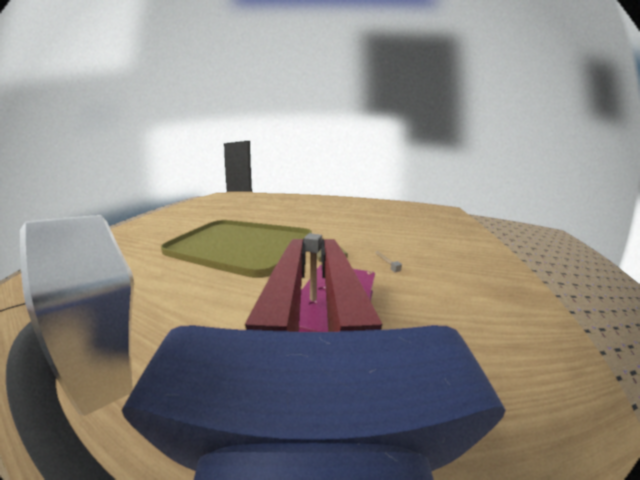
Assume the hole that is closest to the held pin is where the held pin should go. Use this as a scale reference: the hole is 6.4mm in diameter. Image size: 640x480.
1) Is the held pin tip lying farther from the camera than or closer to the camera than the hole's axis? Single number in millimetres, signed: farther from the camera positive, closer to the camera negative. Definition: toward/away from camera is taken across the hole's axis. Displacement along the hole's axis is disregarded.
-0.5
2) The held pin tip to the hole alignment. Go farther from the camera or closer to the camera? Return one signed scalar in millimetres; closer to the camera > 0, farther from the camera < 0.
-0.5
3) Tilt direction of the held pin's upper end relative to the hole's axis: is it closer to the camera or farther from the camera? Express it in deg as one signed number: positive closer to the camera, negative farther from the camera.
0
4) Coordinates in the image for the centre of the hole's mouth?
x=313, y=303
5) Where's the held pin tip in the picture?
x=313, y=300
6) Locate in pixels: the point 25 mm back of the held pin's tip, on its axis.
x=313, y=272
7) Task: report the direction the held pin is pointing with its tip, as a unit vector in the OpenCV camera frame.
[0.00, 0.93, 0.37]
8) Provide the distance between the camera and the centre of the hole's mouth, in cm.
19.1 cm
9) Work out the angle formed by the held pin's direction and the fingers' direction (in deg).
91
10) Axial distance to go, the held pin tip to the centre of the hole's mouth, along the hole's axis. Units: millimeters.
3.1 mm
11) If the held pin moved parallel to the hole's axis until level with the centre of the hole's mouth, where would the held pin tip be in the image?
x=313, y=303
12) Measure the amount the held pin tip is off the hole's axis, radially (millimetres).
0.6
